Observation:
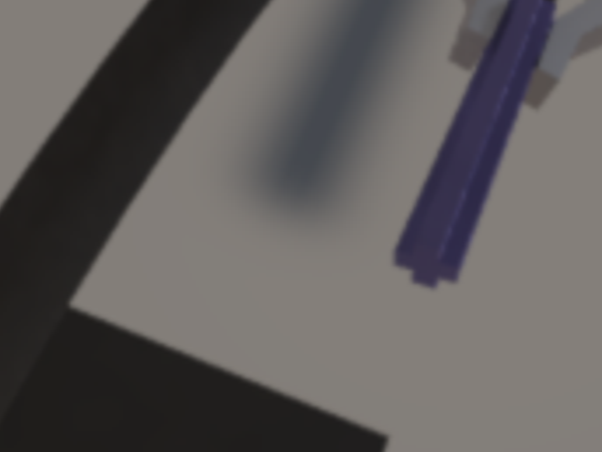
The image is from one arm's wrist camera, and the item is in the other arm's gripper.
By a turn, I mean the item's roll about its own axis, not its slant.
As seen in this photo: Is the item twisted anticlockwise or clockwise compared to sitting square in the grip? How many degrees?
Anticlockwise, 19.4 degrees
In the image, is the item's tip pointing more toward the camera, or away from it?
Toward
